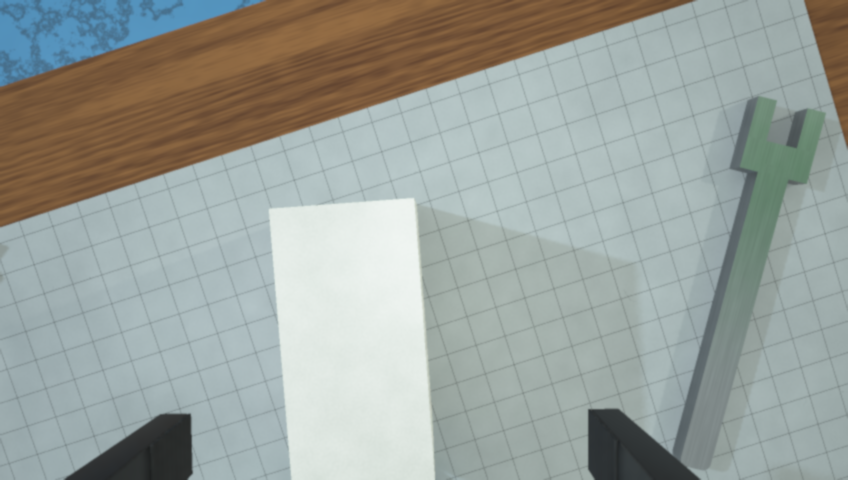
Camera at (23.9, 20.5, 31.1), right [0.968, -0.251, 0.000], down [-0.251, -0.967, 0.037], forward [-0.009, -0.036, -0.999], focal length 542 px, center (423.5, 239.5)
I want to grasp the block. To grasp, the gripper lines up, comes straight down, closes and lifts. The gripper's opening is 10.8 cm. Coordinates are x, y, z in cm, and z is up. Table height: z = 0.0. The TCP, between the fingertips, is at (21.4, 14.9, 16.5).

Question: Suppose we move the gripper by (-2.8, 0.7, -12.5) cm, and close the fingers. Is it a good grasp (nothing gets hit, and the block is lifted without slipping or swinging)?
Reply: Yes

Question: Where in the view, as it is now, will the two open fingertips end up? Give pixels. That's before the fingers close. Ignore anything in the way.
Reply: (240, 341) and (455, 338)

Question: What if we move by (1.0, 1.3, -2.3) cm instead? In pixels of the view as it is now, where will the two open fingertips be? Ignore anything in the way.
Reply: (244, 367) and (587, 363)

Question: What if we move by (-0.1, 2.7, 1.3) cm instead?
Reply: (135, 362) and (572, 357)
